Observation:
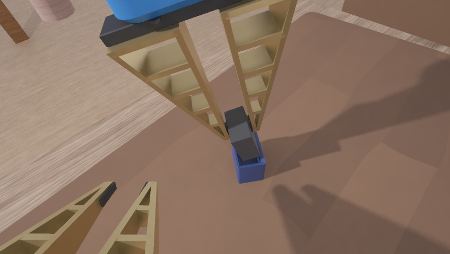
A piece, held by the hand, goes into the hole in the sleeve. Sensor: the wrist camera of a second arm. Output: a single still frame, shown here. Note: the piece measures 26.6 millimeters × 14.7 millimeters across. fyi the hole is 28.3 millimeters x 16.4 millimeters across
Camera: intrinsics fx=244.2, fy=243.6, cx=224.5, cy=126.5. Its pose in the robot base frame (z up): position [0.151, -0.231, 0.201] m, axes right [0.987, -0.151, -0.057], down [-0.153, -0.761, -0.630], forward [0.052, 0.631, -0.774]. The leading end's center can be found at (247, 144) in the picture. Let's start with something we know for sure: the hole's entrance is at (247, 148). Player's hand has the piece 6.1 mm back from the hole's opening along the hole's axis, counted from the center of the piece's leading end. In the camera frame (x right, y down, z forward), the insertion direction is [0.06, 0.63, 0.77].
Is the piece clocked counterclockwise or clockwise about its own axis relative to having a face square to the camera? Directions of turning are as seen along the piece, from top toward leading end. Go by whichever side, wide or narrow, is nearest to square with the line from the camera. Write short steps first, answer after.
Across its leading end, its midline runs from (239, 146) to (256, 141)
Square to the camera, that would run from (240, 148) to (255, 140)
So it's rolled about 12° clockwise
Answer: clockwise
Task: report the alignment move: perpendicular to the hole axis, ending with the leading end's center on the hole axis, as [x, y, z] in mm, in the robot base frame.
[-0.1, 0.0, 0.0]
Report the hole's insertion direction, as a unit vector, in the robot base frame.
[0.00, 0.00, -1.00]
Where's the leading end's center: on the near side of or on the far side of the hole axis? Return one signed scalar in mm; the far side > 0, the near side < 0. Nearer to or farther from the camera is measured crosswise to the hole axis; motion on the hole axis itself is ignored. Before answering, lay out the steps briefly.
Leading end at (247, 144), hole at (247, 148)
Gap along the axis ≈ 6.1 mm
Pushed straight in, it lands at (247, 148)
Its miss has a component of 0.0 px to the near side
Scale that way ≈ 0.98 px/mm
Offset = 0.0 / 0.98 = 0.0 mm
Answer: 0.0
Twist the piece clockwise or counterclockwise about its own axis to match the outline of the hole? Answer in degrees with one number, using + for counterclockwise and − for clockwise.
-1
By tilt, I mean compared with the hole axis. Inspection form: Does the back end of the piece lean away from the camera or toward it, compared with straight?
The back end leans 12° toward the camera.
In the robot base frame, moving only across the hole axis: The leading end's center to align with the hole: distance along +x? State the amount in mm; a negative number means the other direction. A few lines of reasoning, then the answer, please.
Move right ≈ -0.1 mm, along [0.97, -0.23, 0.00]
Move to the far side ≈ 0.0 mm, along [0.23, 0.97, 0.00]
x: -0.1 × 0.97 + 0.0 × 0.23 = -0.1 mm
Answer: -0.1
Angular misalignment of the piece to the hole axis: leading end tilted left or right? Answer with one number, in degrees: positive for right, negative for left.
13
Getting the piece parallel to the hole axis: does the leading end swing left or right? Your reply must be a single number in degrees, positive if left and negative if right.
13
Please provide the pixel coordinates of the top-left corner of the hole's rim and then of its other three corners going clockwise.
(235, 136), (253, 133), (261, 160), (241, 164)
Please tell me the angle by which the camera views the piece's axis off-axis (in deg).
27
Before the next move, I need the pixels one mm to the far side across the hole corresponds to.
1.0
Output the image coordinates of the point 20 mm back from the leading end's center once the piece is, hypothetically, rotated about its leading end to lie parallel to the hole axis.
(248, 129)
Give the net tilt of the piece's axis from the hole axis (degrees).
17
